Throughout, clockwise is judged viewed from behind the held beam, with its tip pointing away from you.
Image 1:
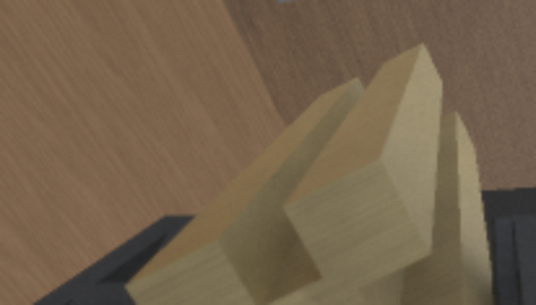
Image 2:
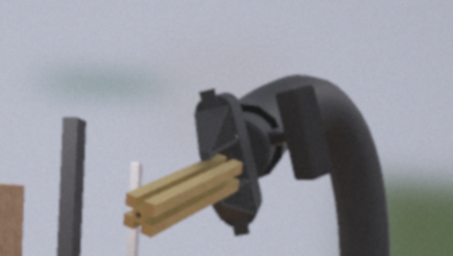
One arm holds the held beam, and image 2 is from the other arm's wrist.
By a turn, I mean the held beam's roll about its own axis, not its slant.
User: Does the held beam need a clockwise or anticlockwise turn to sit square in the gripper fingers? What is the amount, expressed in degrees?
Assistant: clockwise, 26°
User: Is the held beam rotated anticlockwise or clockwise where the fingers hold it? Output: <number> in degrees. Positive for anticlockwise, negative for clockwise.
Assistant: +26
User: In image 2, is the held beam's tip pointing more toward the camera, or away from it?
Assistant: toward
